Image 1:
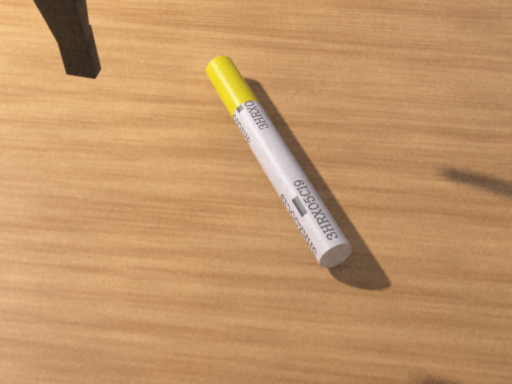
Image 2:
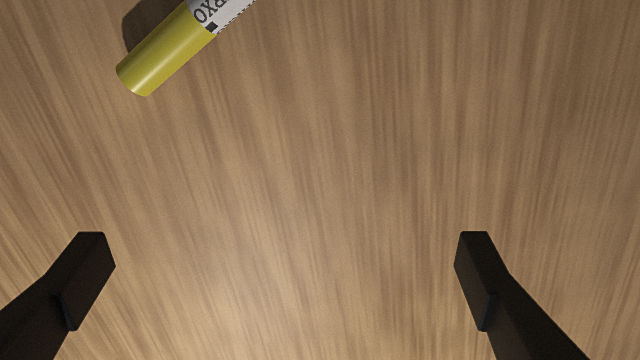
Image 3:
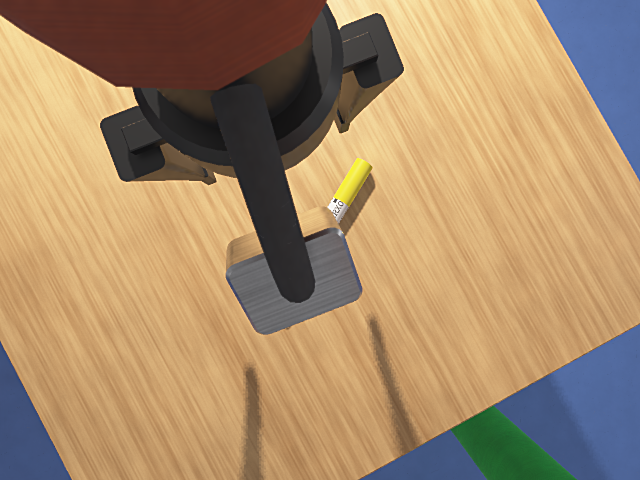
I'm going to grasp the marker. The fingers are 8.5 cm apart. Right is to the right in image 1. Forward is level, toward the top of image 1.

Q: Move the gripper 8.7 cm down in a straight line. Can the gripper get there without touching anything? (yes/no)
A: yes
